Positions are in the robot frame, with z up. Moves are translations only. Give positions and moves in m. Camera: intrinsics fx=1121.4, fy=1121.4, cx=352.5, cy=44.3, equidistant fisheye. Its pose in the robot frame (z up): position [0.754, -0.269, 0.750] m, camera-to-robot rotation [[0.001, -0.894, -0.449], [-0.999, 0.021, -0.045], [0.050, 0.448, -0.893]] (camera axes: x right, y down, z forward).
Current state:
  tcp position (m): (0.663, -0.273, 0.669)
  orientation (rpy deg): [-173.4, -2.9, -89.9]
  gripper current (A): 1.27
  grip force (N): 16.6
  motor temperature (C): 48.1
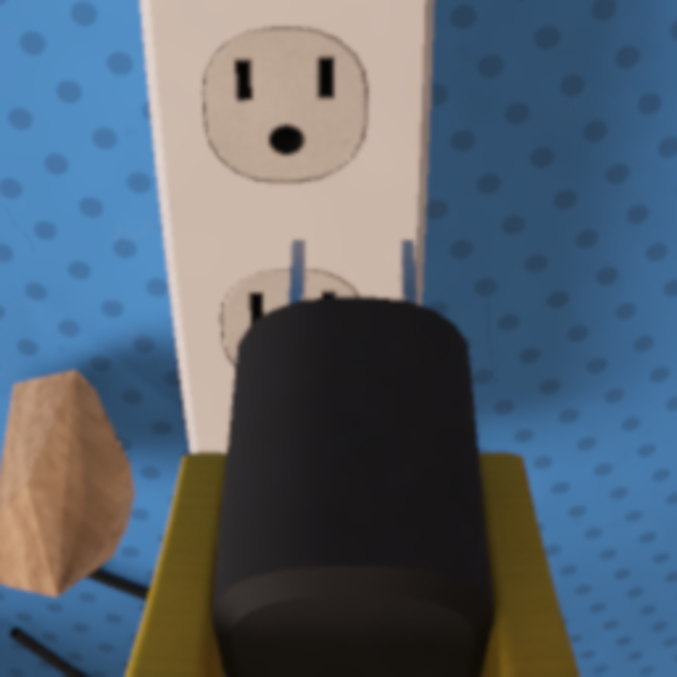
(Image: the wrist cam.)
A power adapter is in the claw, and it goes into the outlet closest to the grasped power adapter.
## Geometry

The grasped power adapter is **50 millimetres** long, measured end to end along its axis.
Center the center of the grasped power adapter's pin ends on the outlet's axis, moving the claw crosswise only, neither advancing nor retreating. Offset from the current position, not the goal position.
(-0.001, 0.008, 0.000)

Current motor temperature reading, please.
48.1 C
